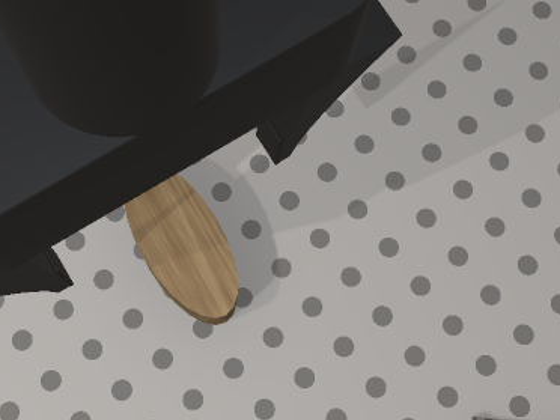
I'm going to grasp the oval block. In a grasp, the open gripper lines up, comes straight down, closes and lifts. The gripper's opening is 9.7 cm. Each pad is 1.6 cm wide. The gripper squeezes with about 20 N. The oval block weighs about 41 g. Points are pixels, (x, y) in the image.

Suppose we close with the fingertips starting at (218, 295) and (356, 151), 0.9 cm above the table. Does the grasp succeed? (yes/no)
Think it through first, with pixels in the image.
Way in: a finger hits the oval block at (204, 280).
Answer: no
